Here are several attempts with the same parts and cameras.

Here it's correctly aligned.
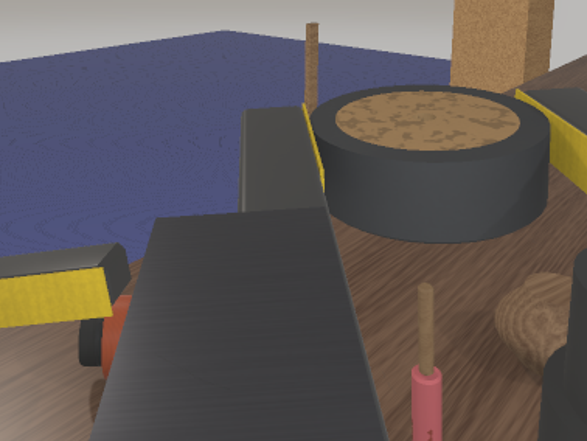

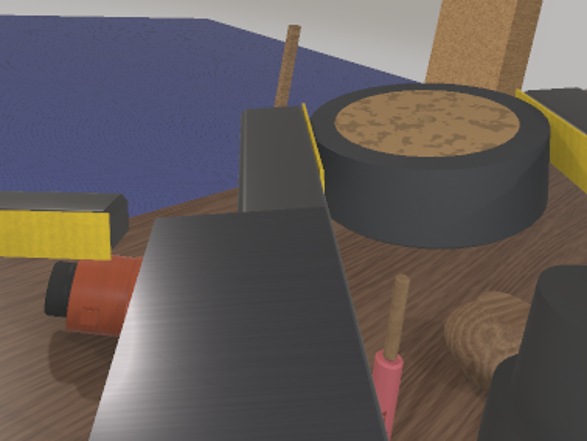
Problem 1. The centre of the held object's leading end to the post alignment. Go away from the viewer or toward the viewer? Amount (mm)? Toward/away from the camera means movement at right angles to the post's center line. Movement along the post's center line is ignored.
Away, 7.9 mm
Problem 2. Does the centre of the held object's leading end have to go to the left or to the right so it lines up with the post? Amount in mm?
Left, 1.5 mm
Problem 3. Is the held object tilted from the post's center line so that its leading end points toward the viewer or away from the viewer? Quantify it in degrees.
Away, 5°
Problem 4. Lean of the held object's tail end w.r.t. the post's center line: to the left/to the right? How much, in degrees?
Left, 9°
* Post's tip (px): (403, 277)
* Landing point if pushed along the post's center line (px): (406, 297)

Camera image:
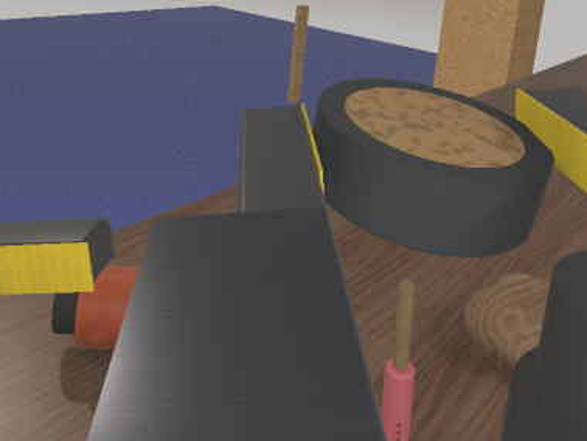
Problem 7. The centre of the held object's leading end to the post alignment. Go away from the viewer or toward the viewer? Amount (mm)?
Toward, 1.1 mm
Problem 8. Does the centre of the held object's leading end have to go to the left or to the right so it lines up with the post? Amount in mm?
Right, 0.1 mm
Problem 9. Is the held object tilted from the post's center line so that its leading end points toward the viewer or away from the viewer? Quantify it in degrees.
Away, 1°
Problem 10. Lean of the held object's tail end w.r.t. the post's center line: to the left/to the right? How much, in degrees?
Right, 9°
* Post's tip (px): (407, 283)
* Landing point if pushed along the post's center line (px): (406, 280)

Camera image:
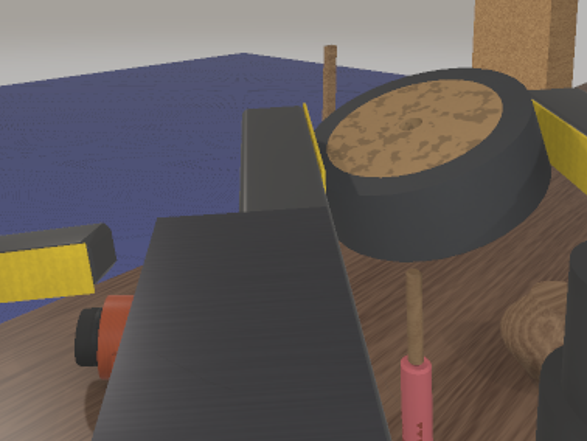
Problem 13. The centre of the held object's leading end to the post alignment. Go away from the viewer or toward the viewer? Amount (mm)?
Toward, 3.0 mm
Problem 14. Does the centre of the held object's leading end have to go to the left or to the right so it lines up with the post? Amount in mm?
Left, 4.2 mm
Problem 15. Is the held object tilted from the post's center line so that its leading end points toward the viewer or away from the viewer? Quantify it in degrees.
Away, 12°
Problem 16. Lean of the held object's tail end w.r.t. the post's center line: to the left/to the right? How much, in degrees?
Left, 16°
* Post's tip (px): (413, 271)
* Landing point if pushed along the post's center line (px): (434, 265)
